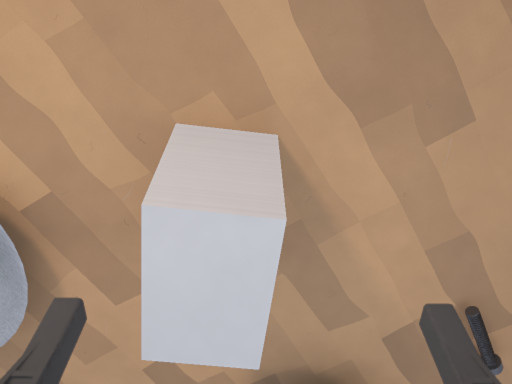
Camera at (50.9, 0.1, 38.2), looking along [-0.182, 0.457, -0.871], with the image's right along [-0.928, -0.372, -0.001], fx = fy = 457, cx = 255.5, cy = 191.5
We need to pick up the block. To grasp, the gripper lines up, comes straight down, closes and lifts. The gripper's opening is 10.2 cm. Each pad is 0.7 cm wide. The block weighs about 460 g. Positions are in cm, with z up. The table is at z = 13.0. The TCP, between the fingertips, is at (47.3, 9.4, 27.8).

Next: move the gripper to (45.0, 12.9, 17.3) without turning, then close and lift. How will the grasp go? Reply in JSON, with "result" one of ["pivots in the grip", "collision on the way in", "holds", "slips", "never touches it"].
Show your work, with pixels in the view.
Open fingertips: (175, 227) and (361, 230)
Their height above the table: 4.3 cm
Way in: a finger hits the block at (157, 281).
Answer: {"result": "collision on the way in"}

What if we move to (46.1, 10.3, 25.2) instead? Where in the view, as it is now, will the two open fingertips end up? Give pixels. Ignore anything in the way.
(136, 282) and (413, 286)

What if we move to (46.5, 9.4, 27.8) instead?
(109, 315) and (441, 320)

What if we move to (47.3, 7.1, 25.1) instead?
(127, 200) and (431, 206)

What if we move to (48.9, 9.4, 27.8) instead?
(30, 293) and (373, 298)
